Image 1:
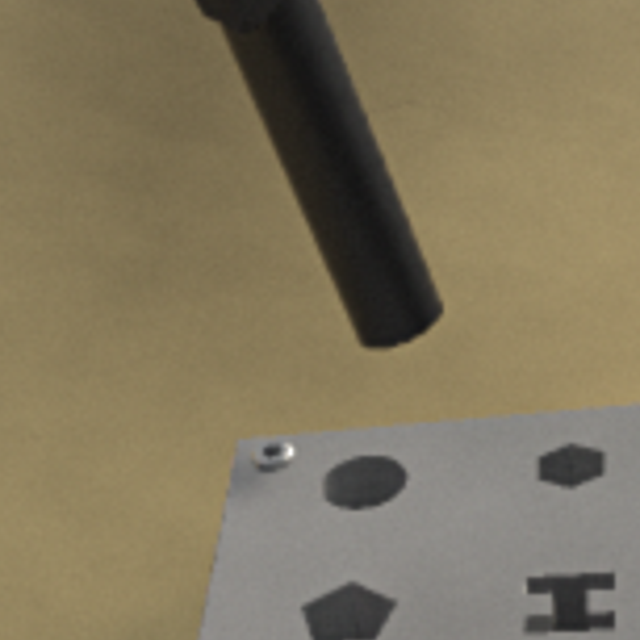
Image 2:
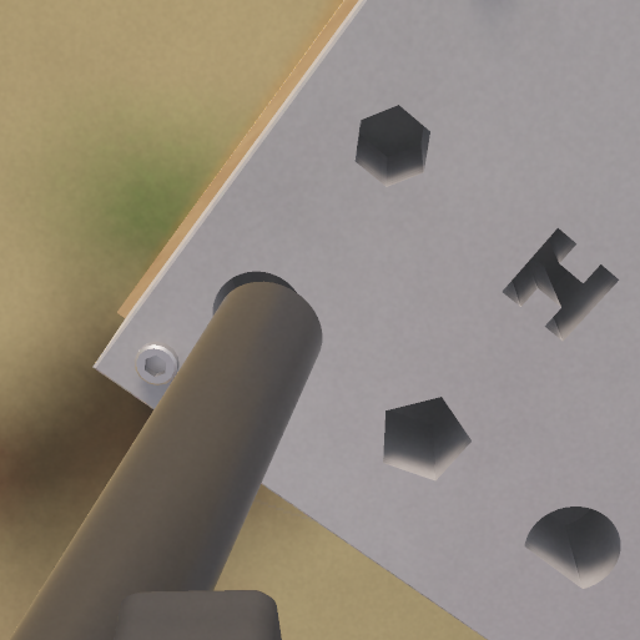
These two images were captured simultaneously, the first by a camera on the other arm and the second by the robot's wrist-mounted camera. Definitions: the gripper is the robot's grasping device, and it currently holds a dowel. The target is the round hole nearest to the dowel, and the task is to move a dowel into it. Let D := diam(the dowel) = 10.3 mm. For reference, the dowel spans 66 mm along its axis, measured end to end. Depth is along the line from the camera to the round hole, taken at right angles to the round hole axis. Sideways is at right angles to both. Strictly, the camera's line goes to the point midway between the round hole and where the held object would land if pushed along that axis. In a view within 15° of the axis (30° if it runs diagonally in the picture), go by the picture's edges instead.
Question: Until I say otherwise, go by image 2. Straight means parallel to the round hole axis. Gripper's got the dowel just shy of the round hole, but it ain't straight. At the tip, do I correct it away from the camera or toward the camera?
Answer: Away

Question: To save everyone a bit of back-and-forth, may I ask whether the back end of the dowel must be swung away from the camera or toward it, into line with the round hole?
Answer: Toward

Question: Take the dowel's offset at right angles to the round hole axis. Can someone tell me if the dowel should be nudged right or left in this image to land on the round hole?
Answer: It should be nudged left.

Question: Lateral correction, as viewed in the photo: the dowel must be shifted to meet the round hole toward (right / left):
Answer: Left

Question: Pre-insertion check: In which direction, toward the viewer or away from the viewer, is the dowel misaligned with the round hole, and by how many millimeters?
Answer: Toward the viewer, 6.7 mm

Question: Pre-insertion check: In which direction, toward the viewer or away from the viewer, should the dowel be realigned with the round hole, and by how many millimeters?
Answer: Away from the viewer, 6.7 mm

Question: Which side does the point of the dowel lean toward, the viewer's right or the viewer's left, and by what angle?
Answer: The viewer's right, 6°

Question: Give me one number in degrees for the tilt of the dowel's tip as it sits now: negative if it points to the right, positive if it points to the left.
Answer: -6°

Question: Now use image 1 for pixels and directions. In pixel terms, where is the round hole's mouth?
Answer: (363, 482)

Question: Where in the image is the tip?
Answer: (400, 321)

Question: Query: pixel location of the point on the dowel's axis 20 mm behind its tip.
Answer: (337, 173)

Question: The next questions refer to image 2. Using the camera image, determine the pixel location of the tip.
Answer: (269, 331)

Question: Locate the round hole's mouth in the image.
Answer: (258, 316)

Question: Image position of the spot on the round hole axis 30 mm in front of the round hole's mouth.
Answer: (223, 420)

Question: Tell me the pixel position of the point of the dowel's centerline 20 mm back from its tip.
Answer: (206, 448)

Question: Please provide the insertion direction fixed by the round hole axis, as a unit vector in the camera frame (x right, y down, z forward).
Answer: [-0.01, -0.44, 0.90]

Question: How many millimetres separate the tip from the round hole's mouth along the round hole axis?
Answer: 22.2 mm

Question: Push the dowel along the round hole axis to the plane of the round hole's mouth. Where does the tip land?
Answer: (288, 267)

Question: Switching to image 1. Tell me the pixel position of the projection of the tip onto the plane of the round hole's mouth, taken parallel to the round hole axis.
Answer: (420, 473)
